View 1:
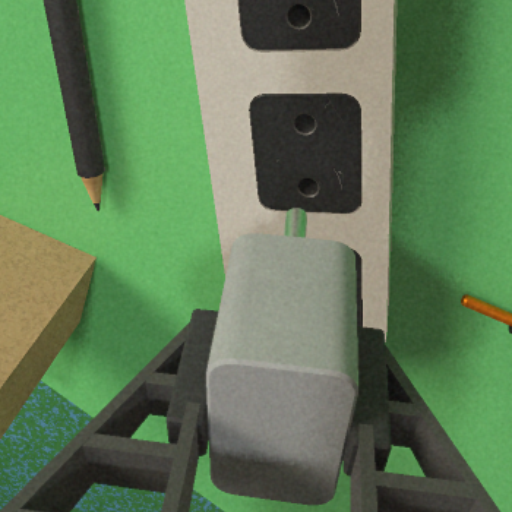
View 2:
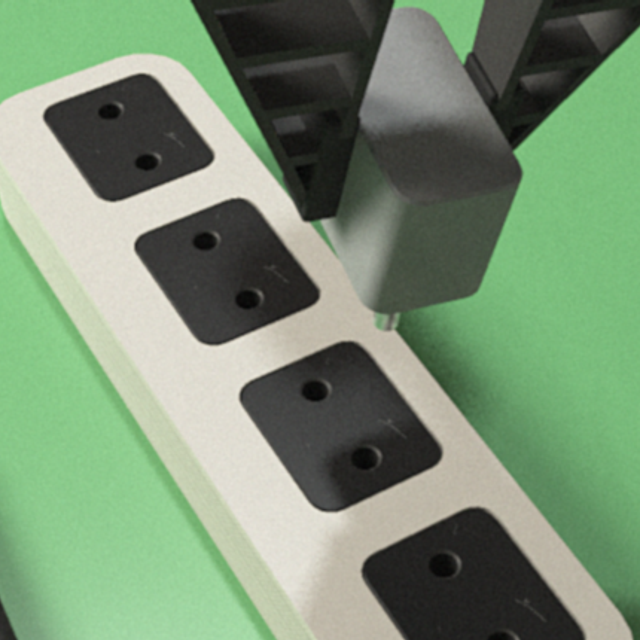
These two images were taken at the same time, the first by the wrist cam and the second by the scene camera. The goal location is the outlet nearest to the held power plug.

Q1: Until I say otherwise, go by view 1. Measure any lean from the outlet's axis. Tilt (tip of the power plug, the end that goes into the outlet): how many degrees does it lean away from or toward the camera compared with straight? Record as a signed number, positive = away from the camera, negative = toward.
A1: -5°

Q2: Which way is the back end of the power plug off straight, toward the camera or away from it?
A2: Away from the camera, by 5°.
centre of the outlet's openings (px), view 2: (339, 423)
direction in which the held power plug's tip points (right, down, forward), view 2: [-0.16, 0.54, 0.82]
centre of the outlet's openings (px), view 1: (306, 156)
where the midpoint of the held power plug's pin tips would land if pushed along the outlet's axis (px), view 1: (319, 160)

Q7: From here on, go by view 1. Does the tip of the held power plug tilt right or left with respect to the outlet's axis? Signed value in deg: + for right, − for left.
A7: -8

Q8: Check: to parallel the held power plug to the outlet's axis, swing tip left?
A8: no
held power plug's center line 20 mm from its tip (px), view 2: (385, 204)
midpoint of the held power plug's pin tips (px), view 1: (293, 248)
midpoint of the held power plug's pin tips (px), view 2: (363, 280)
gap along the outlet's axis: 39.4 mm
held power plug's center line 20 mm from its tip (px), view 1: (286, 322)
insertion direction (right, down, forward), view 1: [0.25, -0.51, 0.82]
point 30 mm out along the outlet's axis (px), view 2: (342, 320)
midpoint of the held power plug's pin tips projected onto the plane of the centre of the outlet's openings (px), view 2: (358, 419)
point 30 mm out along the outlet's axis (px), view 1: (285, 219)

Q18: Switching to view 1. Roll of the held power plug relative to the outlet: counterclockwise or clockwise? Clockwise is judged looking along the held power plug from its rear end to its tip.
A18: clockwise

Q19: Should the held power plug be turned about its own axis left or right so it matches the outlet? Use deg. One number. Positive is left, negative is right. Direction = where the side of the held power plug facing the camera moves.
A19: 8
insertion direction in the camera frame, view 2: [-0.01, 0.60, 0.80]

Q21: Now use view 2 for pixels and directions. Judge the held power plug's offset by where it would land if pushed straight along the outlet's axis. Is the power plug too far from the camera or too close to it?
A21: Too far from the camera, by 1.0 mm.

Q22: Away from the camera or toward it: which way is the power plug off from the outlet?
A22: away

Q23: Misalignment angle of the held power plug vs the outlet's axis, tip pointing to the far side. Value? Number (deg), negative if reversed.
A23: 3

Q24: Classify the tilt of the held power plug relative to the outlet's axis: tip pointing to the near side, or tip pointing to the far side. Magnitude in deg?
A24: far side, 3 degrees
